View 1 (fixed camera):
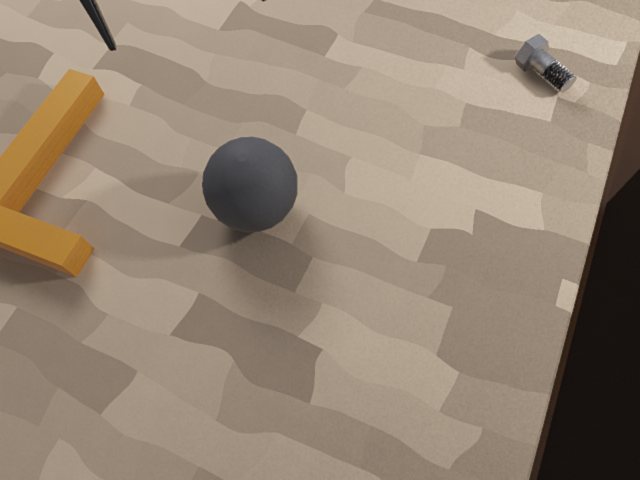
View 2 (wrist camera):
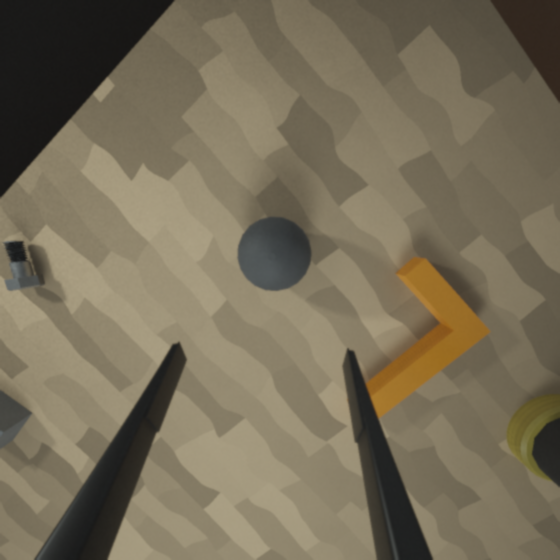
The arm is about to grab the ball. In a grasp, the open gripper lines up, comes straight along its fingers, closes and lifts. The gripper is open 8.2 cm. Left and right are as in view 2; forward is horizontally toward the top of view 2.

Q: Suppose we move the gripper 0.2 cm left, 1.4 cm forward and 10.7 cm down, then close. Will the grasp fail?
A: Yes

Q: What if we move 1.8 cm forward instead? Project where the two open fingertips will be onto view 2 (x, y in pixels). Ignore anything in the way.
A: (181, 316) and (345, 321)

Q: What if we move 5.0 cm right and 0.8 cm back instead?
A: (281, 367) and (445, 374)
